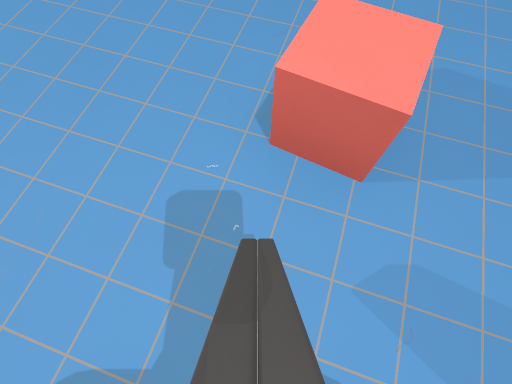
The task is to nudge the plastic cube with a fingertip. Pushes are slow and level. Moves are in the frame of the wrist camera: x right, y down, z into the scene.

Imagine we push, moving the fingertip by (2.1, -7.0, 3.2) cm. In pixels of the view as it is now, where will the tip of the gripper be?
(303, 88)

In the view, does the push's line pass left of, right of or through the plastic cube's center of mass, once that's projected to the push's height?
Left of it

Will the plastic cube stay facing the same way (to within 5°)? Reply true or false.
false

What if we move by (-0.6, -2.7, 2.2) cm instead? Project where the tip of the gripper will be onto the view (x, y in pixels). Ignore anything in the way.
(242, 181)

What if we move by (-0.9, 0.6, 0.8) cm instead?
(234, 269)

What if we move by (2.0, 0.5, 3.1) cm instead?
(301, 251)
